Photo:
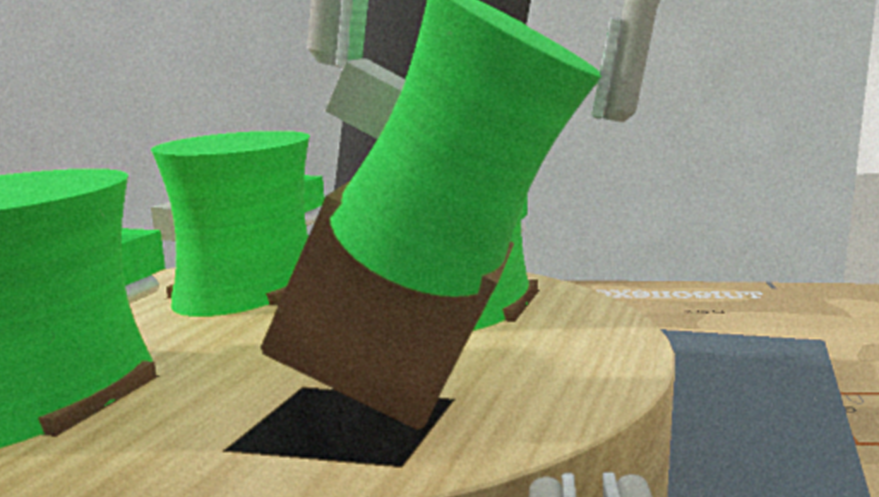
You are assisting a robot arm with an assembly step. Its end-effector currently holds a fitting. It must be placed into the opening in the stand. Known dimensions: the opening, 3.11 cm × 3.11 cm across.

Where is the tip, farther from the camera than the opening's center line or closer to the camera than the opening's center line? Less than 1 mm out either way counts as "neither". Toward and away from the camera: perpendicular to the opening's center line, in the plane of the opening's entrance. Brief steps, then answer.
Tip at (361, 364), opening at (347, 423)
Gap along the axis ≈ 8.5 mm
Pushed straight in, it lands at (363, 407)
Its miss has a component of 14.6 px farther from the camera
Scale that way ≈ 2.07 px/mm
Offset = 14.6 / 2.07 = 7.1 mm
So: Farther
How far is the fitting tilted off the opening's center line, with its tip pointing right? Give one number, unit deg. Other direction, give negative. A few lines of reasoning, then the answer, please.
Tip at (361, 364)
50 mm back along its center line: (480, 115)
If it were straight, that would be at (344, 78)
The difference has a component of 131.4 px right
At about 6.1 px/mm, that's 131.4 / 6.1 = 21.5 mm
Its back end leans asin(21.5 / 50) = 25° that way, so its tip points left
So: -25
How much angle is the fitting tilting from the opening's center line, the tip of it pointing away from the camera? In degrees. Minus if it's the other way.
8
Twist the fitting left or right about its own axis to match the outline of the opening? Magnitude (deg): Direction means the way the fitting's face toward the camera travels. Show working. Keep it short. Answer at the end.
Across its tip, its midline runs from (289, 328) to (431, 398)
Matched to the opening, that would run from (293, 326) to (429, 402)
So it's rolled about 8° right
So: 8° left
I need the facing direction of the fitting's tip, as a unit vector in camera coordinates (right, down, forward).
[-0.47, 0.83, 0.30]
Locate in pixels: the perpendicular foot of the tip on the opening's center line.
(344, 378)
